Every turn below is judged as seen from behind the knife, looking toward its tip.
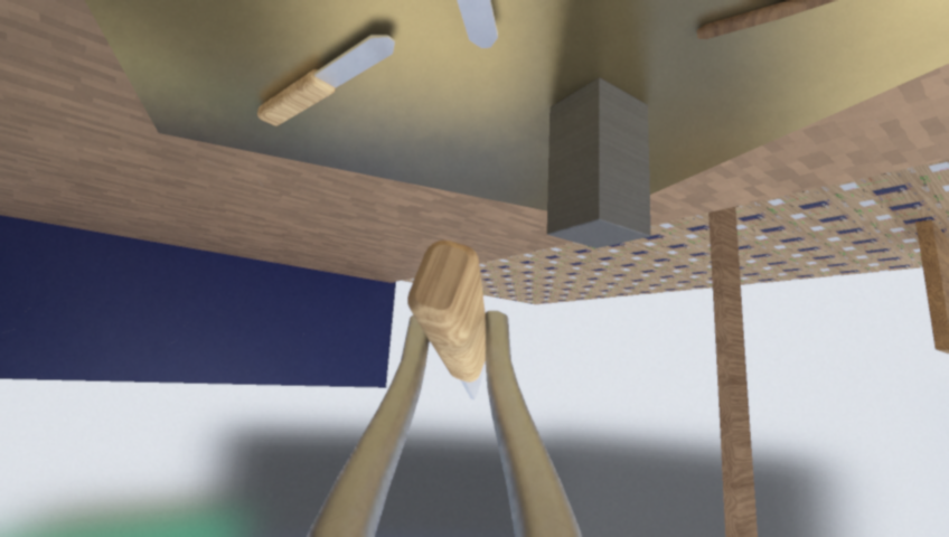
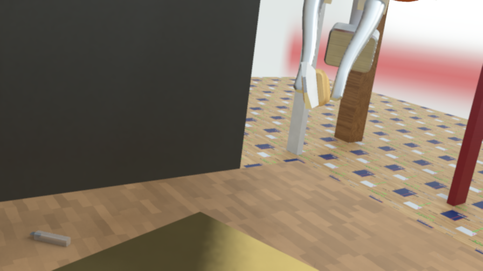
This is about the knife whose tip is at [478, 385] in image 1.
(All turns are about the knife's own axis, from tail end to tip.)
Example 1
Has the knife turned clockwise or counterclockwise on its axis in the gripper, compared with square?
Clockwise
